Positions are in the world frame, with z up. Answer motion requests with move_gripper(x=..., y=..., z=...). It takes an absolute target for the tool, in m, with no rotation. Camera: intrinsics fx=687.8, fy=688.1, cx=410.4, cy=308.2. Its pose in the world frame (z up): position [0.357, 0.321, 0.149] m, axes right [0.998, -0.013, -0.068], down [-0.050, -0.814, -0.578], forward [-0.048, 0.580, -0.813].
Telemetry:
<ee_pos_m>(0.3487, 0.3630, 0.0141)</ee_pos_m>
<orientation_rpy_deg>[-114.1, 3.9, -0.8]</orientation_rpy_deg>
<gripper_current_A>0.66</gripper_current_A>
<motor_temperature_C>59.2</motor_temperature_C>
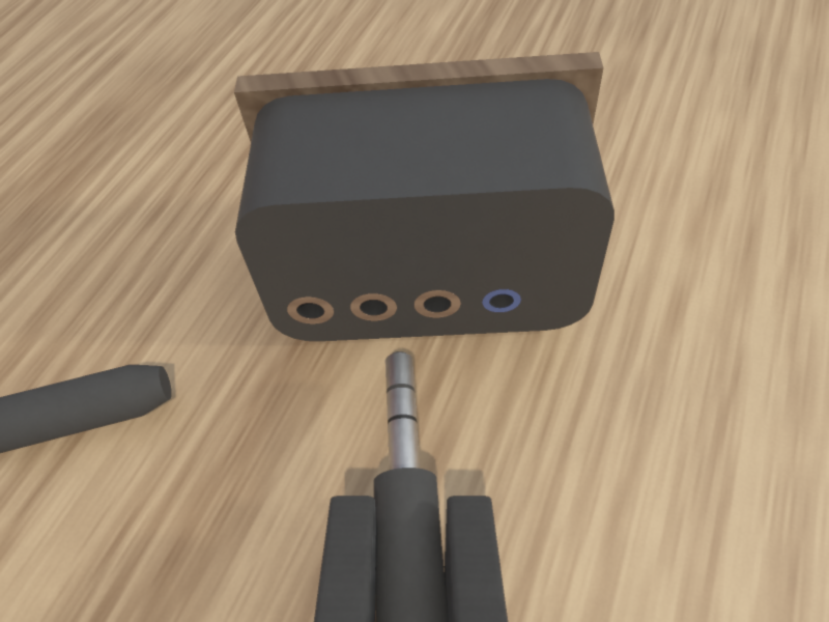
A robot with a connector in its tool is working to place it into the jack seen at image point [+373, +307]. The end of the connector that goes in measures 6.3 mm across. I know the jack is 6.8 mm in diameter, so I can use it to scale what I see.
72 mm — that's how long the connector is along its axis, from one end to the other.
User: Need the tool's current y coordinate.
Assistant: 0.3630
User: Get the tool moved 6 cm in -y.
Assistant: move_gripper(x=0.3487, y=0.3030, z=0.0141)
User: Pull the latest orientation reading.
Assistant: [-114.1, 3.9, -0.8]
